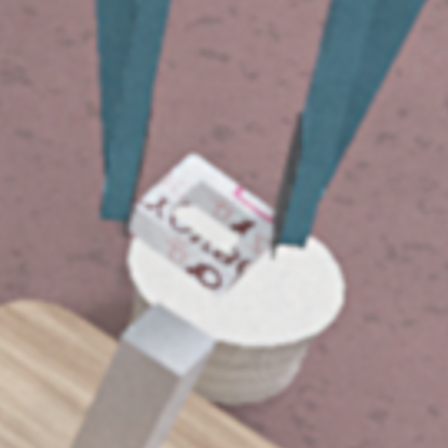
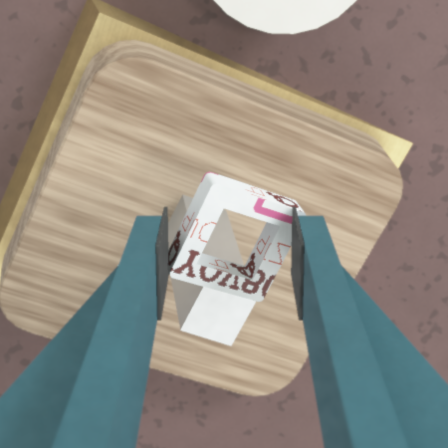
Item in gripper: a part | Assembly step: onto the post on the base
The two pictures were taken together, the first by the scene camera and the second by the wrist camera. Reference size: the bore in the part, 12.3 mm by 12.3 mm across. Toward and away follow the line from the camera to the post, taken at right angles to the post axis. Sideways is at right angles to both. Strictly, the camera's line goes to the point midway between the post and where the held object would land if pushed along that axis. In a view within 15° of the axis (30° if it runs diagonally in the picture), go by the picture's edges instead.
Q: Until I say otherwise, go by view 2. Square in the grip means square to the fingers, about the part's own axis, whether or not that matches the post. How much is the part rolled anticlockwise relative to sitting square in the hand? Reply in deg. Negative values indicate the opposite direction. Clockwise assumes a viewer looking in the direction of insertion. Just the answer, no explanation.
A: -25.7

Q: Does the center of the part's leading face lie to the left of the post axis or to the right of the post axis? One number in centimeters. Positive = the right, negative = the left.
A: 0.71

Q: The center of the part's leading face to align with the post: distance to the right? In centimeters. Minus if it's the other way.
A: -0.71

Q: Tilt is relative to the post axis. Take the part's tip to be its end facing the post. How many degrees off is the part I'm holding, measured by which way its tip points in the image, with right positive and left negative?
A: -6.2°

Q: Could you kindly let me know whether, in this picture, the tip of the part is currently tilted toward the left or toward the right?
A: The tip is tilted toward the left.

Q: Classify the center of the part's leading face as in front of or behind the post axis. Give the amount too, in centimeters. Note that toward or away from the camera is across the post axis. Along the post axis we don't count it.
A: in front, 2.10 cm

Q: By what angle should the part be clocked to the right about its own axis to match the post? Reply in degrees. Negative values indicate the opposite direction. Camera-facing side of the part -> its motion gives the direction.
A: 0.2
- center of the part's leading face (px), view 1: [198, 237]
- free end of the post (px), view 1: [169, 337]
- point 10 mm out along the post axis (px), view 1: [189, 297]
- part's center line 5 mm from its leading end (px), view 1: [211, 218]
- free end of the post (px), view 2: [218, 315]
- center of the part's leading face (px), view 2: [230, 231]
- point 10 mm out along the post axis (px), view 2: [225, 344]
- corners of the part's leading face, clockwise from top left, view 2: [205, 169], [298, 200], [253, 287], [162, 261]
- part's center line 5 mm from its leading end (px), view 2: [237, 243]
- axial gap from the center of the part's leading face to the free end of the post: 0.36 cm
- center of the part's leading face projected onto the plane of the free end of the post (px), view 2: [227, 222]
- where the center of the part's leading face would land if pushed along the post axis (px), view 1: [191, 251]
